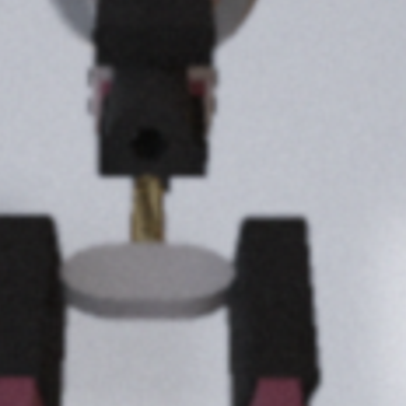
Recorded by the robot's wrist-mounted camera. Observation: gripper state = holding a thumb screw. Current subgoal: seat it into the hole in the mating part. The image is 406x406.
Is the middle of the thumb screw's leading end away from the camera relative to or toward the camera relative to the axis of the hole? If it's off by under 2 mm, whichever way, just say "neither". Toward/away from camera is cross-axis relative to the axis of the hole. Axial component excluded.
Toward

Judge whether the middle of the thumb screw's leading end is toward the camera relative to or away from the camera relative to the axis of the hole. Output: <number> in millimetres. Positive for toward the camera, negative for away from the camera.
2.6

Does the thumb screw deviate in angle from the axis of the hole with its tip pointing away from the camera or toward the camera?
Away
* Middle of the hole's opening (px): [149, 145]
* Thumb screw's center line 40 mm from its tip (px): [147, 302]
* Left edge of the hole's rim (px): [131, 145]
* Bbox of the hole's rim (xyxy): [131, 129, 166, 160]
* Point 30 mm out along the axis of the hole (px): [148, 233]
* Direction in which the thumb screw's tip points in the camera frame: [0.03, -0.49, 0.87]
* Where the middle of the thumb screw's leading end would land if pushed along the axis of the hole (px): [148, 133]
